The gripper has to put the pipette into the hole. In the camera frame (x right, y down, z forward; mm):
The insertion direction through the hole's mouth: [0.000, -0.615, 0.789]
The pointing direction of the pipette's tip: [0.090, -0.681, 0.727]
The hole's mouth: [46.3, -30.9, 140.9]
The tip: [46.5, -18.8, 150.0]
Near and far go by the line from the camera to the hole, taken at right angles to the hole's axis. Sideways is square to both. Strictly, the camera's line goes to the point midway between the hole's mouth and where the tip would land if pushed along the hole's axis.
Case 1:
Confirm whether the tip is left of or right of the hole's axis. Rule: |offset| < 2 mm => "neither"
left
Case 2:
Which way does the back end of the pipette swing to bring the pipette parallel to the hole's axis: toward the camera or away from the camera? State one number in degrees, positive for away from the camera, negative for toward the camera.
-1
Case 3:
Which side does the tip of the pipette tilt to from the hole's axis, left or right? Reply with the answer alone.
right
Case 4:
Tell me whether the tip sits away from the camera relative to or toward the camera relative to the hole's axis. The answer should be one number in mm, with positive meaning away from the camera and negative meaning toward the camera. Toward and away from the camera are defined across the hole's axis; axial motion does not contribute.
12.8
